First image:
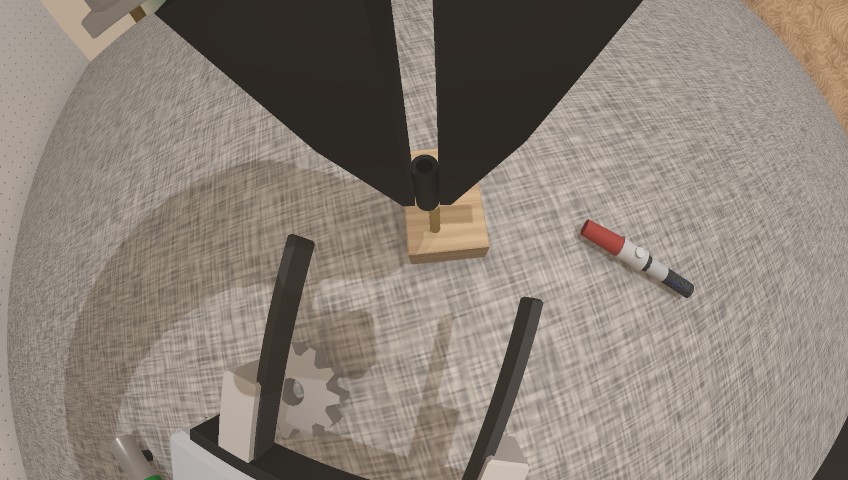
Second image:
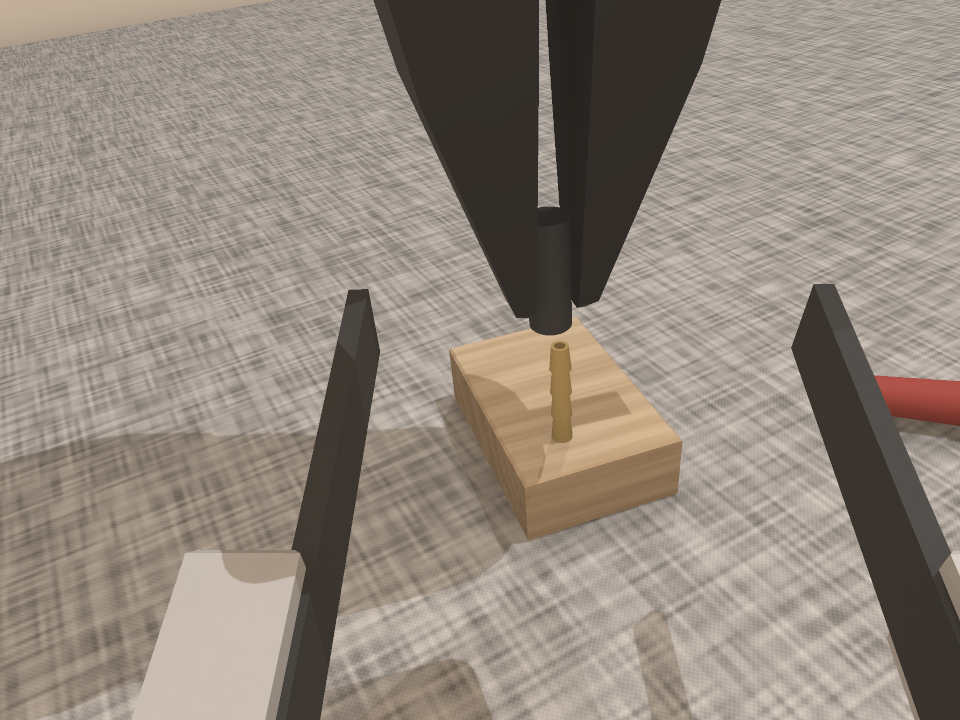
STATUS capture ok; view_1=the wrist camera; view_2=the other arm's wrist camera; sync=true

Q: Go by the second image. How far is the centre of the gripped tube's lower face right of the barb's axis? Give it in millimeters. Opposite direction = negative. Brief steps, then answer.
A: Lower end at (550, 324), barb at (559, 345)
Gap along the axis ≈ 7.0 mm
Pushed straight on, it lands at (551, 351)
Its miss has a component of 8.3 px left
Scale that way ≈ 4.52 px/mm
Offset = 8.3 / 4.52 = 1.8 mm
Answer: -1.8
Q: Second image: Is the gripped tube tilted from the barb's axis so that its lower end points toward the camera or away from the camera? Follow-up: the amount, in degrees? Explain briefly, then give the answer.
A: If it were straight, the gripped tube would be seen about 57° from end-on
It's seen about 57° from end-on
Its tail end leans 57 - 57 = 0°
Answer: 0°
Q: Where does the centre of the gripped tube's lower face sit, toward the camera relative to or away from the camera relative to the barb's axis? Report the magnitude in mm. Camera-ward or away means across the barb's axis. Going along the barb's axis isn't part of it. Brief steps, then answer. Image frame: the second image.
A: The second image: lower end at (550, 324), barb at (559, 345)
The first image: lower end at (427, 200), barb at (434, 205)
Let g be the gap along the axis, d the offset away from the second image's camera, and s the offset to the right in the second image
s ≈ -1.8 mm
In the second image it looks 4.6 mm out along the axis: 0.83 g + 0.56 d = 4.6
In the first image it looks 1.8 mm out along the axis: 0.43 g + 0.85 d - 0.29 s = 1.8
Solving: g = 6.9 mm, d = -2.0 mm
Answer: 2.0 mm toward
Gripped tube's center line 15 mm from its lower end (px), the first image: (425, 181)
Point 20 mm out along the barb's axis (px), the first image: (432, 181)
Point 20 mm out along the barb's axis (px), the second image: (557, 266)
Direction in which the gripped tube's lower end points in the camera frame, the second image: [0.08, 0.82, 0.57]
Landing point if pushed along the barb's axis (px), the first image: (428, 208)
